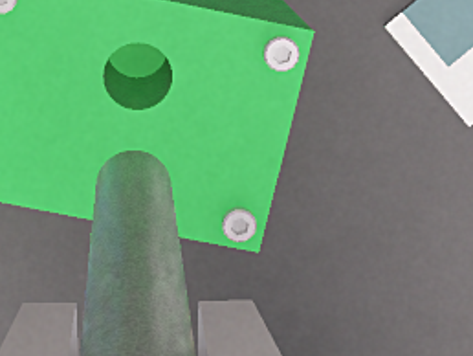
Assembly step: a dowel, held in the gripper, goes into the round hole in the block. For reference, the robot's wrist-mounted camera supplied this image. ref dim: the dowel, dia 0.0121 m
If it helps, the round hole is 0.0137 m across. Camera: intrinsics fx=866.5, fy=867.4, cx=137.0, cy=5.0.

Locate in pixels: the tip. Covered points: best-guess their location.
(133,186)

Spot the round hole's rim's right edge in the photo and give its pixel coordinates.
(172,76)

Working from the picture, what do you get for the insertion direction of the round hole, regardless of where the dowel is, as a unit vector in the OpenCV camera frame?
[-0.01, -0.18, 0.98]

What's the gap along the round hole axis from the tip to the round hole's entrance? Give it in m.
Unclear when looking along the axis: roughly 0.0220 to 0.0400 m. A side view would help.

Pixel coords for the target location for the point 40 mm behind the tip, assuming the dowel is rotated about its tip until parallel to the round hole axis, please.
(134,320)

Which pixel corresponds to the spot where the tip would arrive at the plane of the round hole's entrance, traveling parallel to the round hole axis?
(133,120)

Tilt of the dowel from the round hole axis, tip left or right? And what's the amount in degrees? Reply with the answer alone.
0°

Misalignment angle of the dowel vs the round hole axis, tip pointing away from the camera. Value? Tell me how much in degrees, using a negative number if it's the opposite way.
1

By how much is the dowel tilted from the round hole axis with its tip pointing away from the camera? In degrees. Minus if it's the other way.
1

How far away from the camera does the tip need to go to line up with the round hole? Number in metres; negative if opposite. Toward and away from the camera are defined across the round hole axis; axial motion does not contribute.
-0.0089

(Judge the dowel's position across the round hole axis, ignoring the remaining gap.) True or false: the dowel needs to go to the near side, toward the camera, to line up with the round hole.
True
